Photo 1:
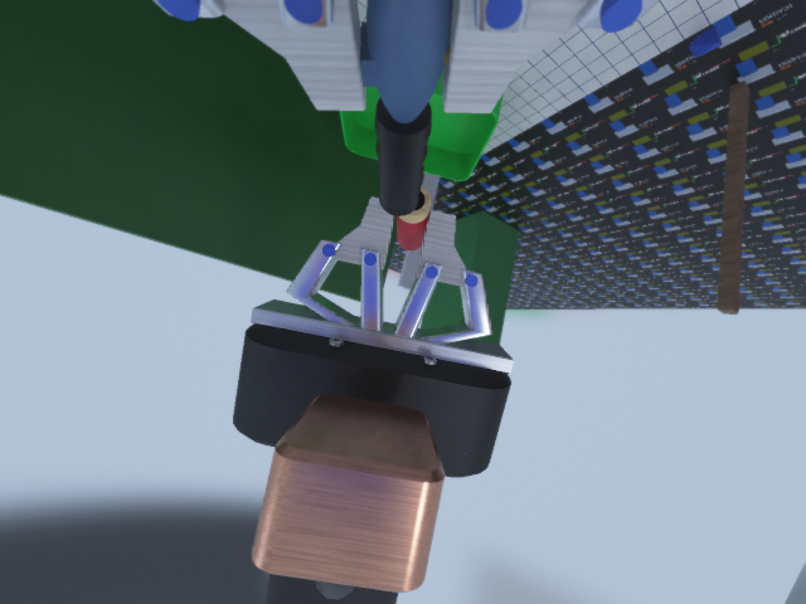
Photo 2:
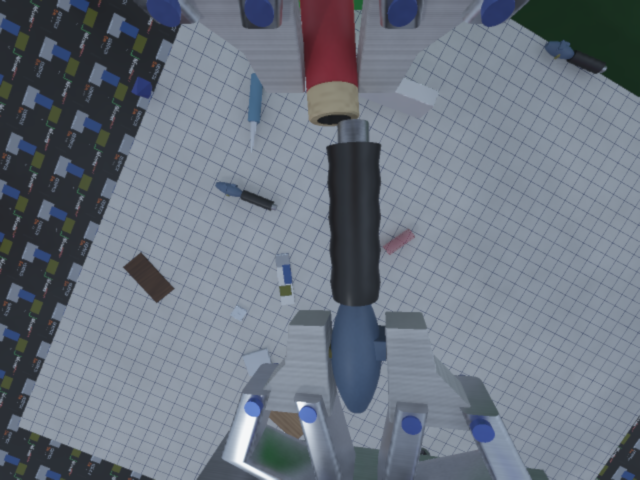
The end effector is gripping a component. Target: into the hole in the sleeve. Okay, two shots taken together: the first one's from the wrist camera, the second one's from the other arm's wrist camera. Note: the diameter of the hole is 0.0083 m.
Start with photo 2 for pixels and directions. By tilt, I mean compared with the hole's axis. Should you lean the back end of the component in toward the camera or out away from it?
toward
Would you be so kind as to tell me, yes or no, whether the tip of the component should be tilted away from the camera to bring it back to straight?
Yes
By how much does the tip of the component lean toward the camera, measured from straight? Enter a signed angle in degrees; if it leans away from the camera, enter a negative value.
2°
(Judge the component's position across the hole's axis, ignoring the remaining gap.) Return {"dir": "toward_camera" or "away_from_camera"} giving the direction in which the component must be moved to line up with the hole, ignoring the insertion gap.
{"dir": "away_from_camera"}
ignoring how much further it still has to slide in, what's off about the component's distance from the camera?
it's too close
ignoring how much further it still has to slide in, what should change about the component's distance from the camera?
make it farther
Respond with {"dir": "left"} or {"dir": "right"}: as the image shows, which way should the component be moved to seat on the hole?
{"dir": "left"}
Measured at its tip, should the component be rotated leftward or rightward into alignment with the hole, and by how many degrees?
Leftward, 2°
